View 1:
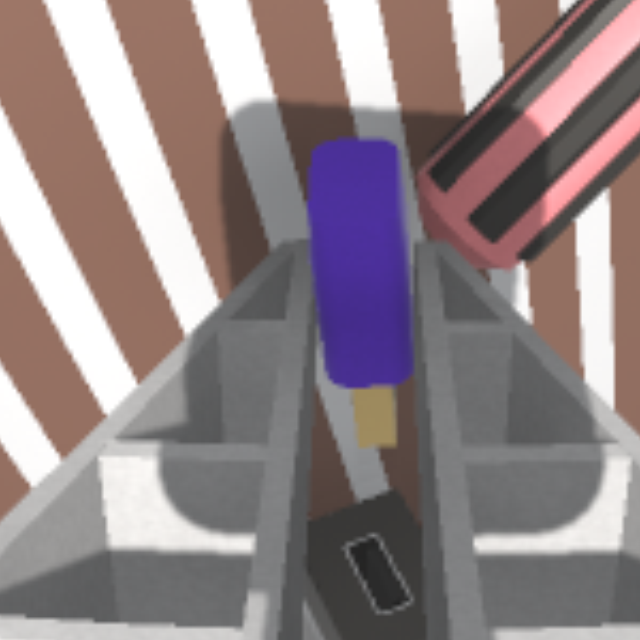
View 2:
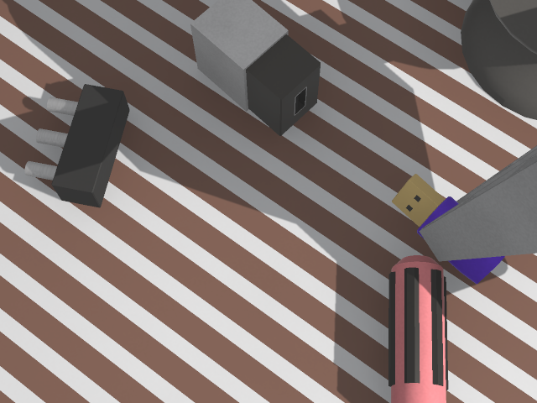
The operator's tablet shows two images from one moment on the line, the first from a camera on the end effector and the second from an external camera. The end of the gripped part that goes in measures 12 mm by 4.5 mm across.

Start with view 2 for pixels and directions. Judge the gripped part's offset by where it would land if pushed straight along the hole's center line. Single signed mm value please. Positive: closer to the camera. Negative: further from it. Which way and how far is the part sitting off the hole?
1.3
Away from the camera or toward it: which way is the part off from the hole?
toward
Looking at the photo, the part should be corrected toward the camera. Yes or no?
No
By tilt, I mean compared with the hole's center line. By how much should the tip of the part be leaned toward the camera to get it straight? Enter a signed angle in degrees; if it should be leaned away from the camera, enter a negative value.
-5°
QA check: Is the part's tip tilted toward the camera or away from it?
The tip is tilted 5° toward the camera.
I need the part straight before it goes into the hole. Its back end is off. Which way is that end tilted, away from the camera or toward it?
Away from the camera.
